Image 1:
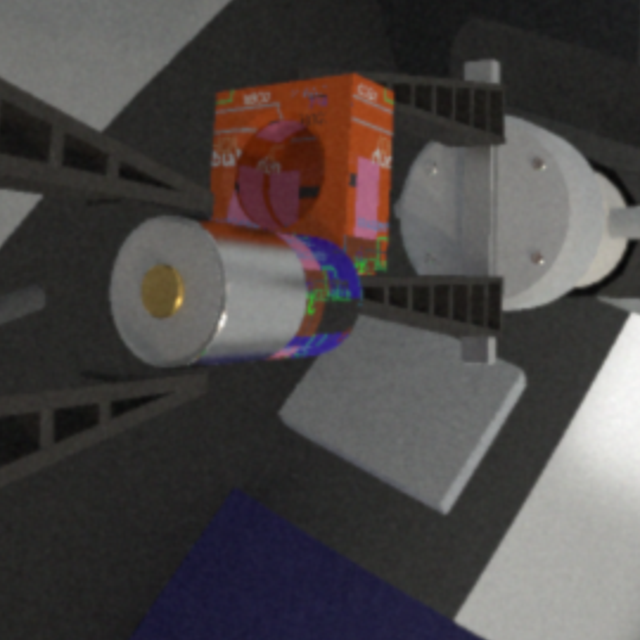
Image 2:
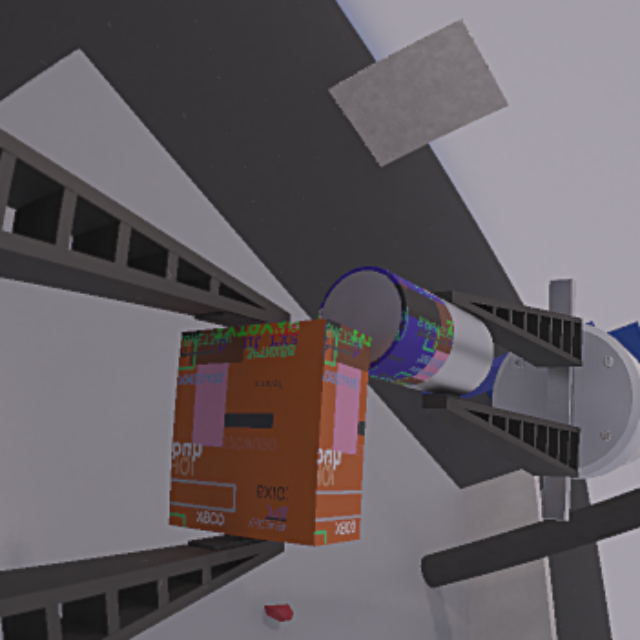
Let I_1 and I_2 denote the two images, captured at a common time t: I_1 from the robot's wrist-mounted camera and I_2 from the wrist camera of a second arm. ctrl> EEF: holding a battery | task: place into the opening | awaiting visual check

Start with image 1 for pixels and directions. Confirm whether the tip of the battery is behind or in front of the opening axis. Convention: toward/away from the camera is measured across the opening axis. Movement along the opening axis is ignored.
in front
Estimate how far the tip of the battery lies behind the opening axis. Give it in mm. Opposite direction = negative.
-19
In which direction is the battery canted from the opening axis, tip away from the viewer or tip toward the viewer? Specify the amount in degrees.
away, 5.7 deg
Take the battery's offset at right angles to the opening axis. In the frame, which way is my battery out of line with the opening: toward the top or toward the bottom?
bottom
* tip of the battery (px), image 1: (309, 296)
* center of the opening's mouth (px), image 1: (272, 172)
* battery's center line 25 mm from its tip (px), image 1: (246, 294)
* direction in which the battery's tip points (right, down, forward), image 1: [0.36, 0.00, 0.93]
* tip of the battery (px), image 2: (358, 318)
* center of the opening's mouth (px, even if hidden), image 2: (285, 437)
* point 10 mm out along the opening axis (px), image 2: (309, 440)
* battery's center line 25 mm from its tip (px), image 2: (412, 338)
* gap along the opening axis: 4 mm
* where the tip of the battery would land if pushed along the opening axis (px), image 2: (349, 313)
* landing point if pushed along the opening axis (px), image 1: (320, 296)
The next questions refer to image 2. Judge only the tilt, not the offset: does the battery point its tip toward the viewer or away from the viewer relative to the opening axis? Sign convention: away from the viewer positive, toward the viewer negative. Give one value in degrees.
5.5
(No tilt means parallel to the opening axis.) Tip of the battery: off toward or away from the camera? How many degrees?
Away, 5.5°
